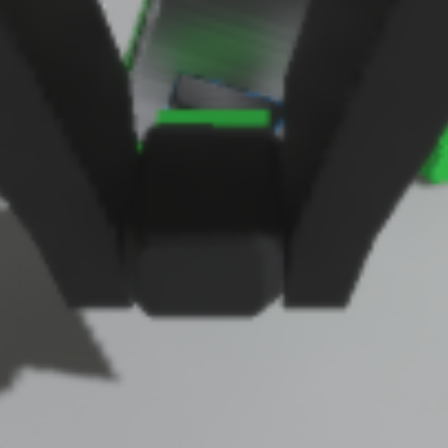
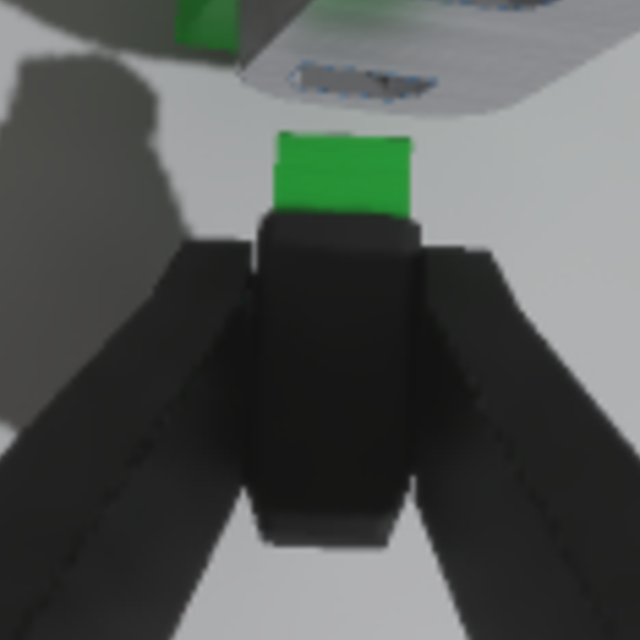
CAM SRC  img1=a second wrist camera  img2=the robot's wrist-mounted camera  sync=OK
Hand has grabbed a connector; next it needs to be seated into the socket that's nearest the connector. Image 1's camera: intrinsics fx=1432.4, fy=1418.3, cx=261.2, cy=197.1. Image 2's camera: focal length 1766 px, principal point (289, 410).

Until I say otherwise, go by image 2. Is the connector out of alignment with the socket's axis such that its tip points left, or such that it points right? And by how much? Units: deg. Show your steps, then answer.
Tip at (343, 148)
30 mm back along its center line: (330, 400)
If it were straight, that would be at (334, 406)
The difference has a component of 3.2 px left
At about 8.87 px/mm, that's 3.2 / 8.87 = 0.4 mm
Its tail end leans asin(0.4 / 30) = 1° that way, so its tip points right
Answer: right, 1 degree

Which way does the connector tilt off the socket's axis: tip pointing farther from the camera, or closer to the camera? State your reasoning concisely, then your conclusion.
If it were straight, the connector would be seen about 76° from end-on
It's seen about 68° from end-on
Its tail end leans 76 - 68 = 8° closer to the camera, so its tip points farther from the camera
Answer: farther

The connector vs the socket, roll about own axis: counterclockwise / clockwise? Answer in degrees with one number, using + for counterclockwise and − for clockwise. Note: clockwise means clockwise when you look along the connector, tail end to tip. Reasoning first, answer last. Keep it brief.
Across its tip, its midline runs from (277, 145) to (410, 151)
Matched to the socket, that would run from (280, 137) to (405, 159)
So it's rolled about 18° counterclockwise
Answer: 18
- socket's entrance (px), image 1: (223, 116)
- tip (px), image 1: (213, 139)
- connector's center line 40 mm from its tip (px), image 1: (203, 259)
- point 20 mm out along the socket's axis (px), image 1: (222, 183)
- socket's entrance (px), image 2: (357, 83)
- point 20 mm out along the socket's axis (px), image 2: (351, 253)
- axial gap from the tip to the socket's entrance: 7.9 mm
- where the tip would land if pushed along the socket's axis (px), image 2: (346, 82)
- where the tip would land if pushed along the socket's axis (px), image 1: (214, 114)

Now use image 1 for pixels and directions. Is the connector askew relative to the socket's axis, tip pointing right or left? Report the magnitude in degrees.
right, 1 degree

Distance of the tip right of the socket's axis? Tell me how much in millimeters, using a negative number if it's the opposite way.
-1.3
